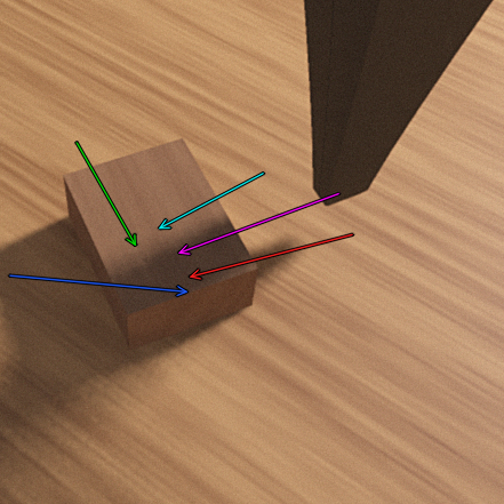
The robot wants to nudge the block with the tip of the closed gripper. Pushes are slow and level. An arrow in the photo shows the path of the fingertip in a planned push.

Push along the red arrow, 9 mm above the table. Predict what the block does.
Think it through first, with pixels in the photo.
The push goes from (352, 234) to (190, 276).
In the photo, it goes mostly left.
The center of mass is at (157, 239).
The push's line passes below the center of mass.
Pushing left, below the center of mass, turns it clockwise.
Answer: It slides, and turns clockwise by about 30° (seen from above).
